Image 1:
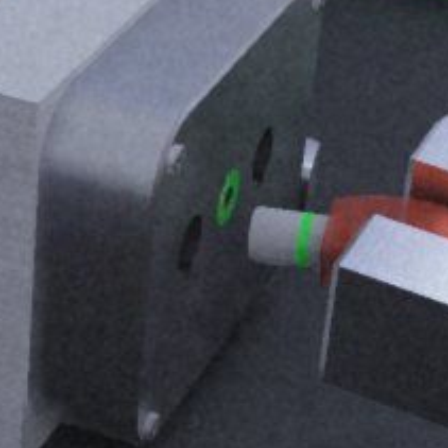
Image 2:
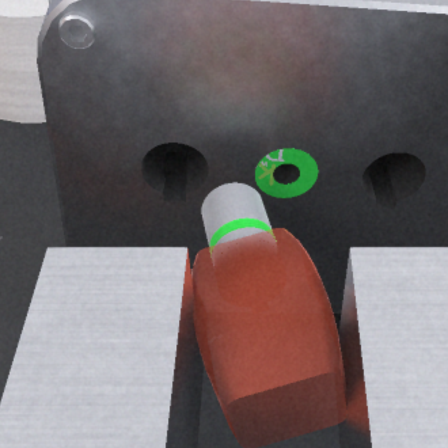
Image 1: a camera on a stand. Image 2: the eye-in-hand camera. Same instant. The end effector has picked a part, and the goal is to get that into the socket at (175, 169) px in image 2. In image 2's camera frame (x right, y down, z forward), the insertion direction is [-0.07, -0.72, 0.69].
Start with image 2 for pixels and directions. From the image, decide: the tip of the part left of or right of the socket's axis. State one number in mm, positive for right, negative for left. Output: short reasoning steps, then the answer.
Tip at (231, 206), socket at (175, 169)
Gap along the axis ≈ 7.4 mm
Pushed straight in, it lands at (230, 171)
Its miss has a component of 55.2 px right
Scale that way ≈ 7.09 px/mm
Offset = 55.2 / 7.09 = 7.8 mm
Answer: 7.8
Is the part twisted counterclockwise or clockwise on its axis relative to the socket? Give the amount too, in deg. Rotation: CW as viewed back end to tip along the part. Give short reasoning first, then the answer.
Across its tip, its midline runs from (203, 214) to (259, 198)
Matched to the socket, that would run from (202, 208) to (259, 204)
So it's rolled about 16° counterclockwise
Answer: Counterclockwise, 16°
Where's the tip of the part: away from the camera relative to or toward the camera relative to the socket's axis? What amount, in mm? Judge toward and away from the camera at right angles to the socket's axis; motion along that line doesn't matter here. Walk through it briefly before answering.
Image 2: tip at (231, 206), socket at (175, 169)
Image 1: tip at (253, 232), socket at (190, 243)
Let g be the gap along the axis, d the offset away from image 2's camera, and s the offset to the right in image 2
s ≈ 7.8 mm
In image 2 it looks 4.4 mm out along the axis: 0.63 g + 0.77 d - 0.05 s = 4.4
In image 1 it looks 8.9 mm out along the axis: 0.96 g + 0.16 d + 0.23 s = 8.9
Solving: g = 7.4 mm, d = 0.2 mm
Answer: Away, 0.2 mm
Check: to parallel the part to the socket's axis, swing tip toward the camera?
Yes
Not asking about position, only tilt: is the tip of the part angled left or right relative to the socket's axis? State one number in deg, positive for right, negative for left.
-8
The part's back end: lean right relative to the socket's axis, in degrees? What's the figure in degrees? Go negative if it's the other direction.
8
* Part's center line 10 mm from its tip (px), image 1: (316, 241)
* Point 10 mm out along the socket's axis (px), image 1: (251, 261)
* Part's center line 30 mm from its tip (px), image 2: (282, 386)
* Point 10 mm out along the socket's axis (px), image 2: (172, 218)
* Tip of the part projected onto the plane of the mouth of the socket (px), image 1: (209, 220)
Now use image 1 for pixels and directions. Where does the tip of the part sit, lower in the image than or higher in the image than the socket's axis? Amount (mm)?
Higher, 4.3 mm
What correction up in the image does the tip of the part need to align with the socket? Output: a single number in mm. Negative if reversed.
-4.3
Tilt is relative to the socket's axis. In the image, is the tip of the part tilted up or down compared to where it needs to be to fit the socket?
down
